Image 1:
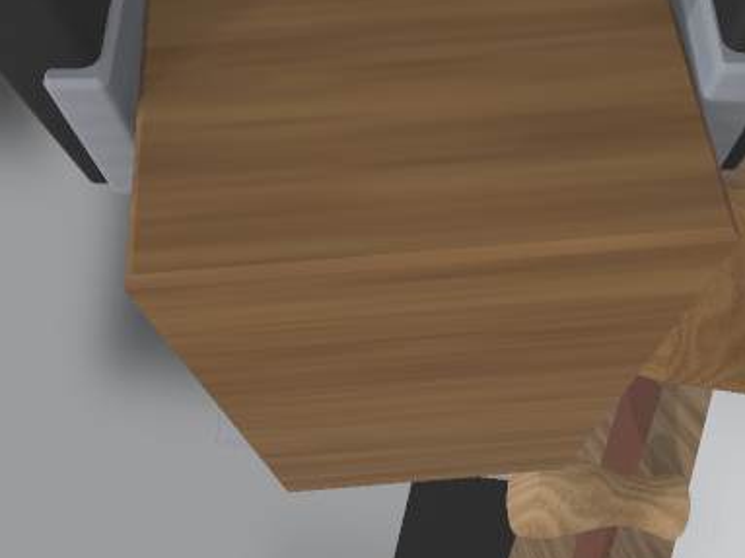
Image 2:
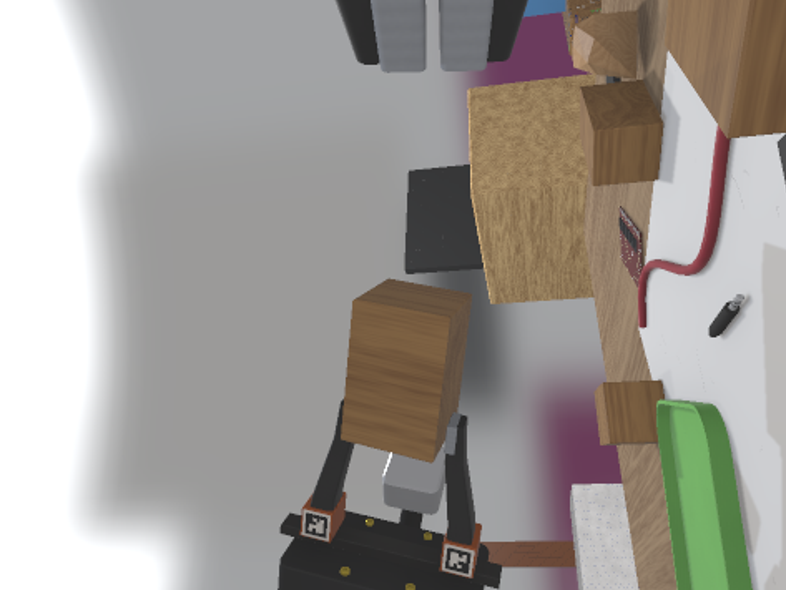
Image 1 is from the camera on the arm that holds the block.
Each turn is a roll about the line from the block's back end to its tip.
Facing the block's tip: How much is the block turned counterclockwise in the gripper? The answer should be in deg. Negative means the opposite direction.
-4

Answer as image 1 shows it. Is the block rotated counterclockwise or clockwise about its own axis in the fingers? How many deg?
4° counterclockwise

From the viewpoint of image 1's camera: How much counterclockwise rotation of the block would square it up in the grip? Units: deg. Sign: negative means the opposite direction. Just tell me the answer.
-4

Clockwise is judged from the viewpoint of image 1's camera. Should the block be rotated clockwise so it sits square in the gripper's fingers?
Yes
